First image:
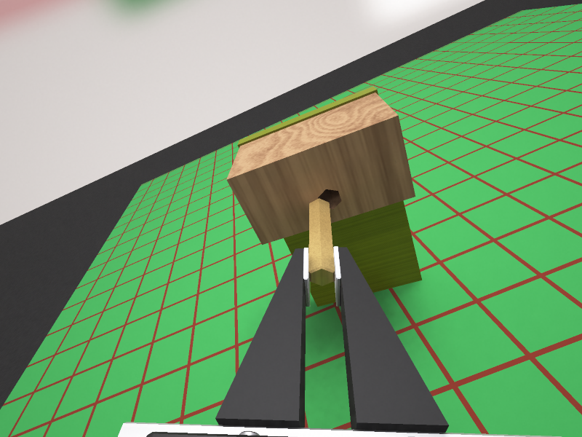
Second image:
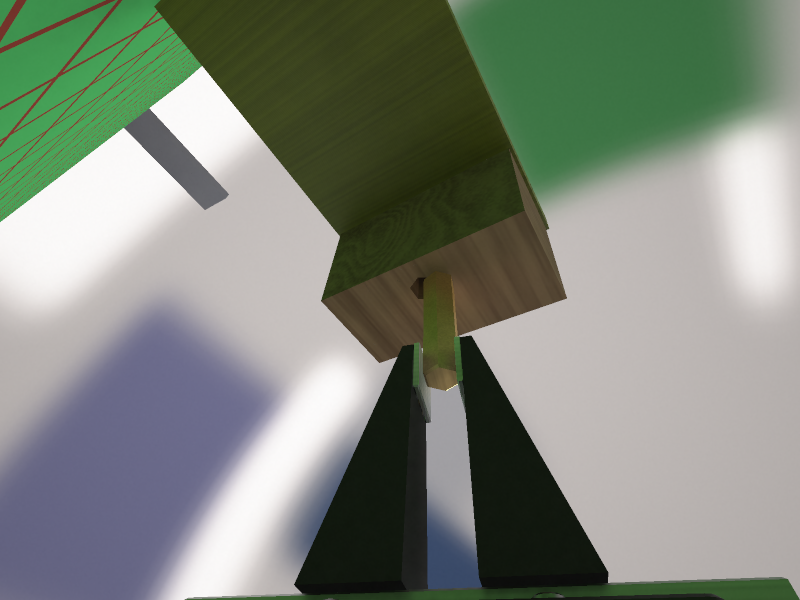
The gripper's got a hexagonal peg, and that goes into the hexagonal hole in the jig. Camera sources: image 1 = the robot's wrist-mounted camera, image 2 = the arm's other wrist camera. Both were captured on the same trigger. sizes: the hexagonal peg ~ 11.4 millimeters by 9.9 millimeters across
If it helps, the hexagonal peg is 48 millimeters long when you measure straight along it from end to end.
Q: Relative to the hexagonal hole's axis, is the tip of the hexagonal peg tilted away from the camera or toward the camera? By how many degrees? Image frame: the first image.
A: 4° toward
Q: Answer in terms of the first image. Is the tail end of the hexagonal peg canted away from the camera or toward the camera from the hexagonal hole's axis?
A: Away
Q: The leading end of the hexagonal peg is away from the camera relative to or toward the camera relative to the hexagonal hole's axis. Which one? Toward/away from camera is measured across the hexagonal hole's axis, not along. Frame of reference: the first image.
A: Away
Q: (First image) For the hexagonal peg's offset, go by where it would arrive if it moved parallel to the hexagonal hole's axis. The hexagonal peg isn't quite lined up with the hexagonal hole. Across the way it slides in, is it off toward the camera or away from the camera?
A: away
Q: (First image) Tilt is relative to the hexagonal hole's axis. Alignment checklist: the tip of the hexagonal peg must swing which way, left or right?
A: left
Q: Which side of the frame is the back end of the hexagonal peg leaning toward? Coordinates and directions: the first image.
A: Left
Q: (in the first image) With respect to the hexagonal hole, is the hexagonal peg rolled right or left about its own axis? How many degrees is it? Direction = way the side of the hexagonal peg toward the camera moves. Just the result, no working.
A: 17° right
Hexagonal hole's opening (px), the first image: (329, 199)
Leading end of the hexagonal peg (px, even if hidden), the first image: (319, 206)
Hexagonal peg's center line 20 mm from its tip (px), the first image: (320, 232)
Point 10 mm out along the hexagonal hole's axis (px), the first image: (331, 209)
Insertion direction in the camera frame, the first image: [0.03, -0.54, 0.84]
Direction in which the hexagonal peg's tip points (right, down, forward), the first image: [0.07, -0.61, 0.79]
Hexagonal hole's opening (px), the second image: (426, 288)
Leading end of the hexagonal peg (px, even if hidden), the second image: (438, 282)
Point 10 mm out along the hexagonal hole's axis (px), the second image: (425, 306)
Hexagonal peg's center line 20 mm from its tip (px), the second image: (440, 317)
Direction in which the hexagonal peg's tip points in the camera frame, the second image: [0.07, -0.61, 0.79]
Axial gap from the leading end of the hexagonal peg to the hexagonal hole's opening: 0.1 cm
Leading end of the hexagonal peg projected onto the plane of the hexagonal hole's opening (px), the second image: (438, 280)
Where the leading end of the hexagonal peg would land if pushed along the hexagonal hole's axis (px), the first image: (319, 205)
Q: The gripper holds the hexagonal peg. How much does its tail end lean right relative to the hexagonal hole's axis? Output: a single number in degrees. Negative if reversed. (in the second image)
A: 1
